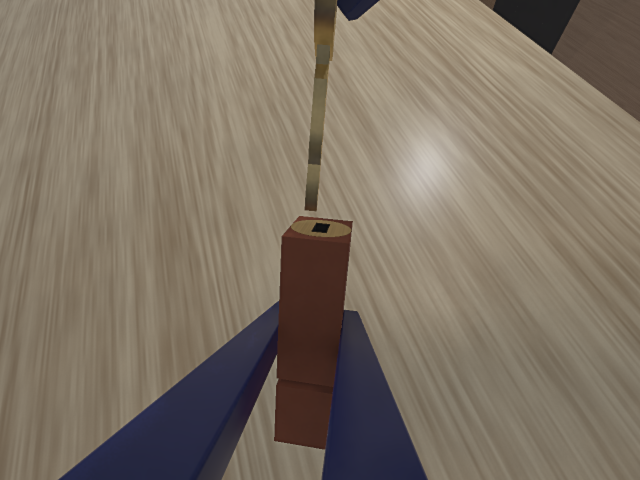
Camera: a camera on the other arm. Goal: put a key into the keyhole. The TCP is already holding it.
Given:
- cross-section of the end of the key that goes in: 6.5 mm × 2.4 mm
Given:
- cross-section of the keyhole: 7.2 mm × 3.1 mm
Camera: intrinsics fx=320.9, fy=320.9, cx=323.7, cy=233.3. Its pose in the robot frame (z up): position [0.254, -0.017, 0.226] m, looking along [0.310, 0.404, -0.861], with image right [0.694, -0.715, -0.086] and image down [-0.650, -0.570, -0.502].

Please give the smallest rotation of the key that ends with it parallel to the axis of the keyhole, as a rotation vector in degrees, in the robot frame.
[5, -7, -1]
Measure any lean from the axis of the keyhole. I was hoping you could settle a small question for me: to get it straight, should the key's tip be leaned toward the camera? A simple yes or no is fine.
No
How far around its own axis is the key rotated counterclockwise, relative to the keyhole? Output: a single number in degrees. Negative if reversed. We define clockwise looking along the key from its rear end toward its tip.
+6
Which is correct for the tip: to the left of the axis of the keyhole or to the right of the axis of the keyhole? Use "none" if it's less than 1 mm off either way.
Left
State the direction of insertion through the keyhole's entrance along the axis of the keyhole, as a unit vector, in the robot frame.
[-0.58, -0.38, -0.72]
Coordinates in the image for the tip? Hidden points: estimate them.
[310, 210]
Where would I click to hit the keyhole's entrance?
[321, 227]
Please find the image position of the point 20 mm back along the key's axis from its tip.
[319, 108]
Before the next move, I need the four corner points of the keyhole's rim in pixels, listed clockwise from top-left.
[316, 222], [330, 224], [326, 233], [310, 231]
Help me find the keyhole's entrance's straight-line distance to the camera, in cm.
6.6 cm
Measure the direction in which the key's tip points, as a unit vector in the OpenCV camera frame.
[-0.09, 0.99, 0.14]
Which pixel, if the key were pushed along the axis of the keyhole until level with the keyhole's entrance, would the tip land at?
[309, 226]
